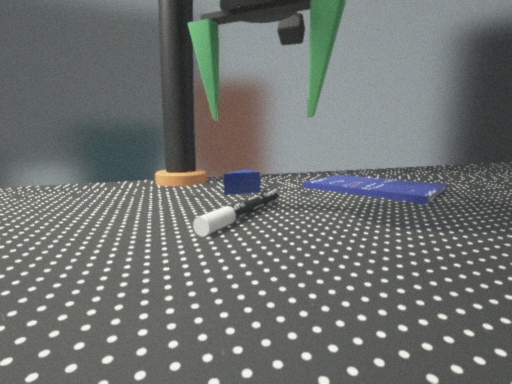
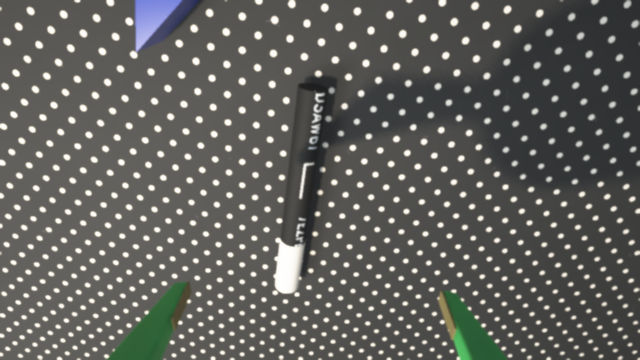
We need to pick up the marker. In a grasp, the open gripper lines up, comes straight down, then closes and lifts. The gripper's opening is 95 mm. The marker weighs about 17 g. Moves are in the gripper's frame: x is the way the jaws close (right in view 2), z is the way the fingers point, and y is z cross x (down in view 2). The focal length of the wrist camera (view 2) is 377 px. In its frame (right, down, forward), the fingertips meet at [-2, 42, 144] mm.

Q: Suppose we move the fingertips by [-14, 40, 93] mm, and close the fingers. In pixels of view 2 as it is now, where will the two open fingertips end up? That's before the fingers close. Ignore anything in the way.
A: [223, 226] and [369, 231]

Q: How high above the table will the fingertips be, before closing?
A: 5 mm

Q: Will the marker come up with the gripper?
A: Yes.

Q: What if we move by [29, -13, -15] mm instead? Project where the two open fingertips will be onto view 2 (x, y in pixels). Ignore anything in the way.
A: [257, 292] and [545, 302]

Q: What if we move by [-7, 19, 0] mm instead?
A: [180, 320] and [414, 328]

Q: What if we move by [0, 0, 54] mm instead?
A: [224, 209] and [411, 216]

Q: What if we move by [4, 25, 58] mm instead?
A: [237, 244] and [411, 250]

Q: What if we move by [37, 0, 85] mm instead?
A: [301, 181] and [464, 187]

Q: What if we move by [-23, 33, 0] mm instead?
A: [146, 342] and [370, 350]

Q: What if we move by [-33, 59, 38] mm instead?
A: [166, 313] and [341, 319]
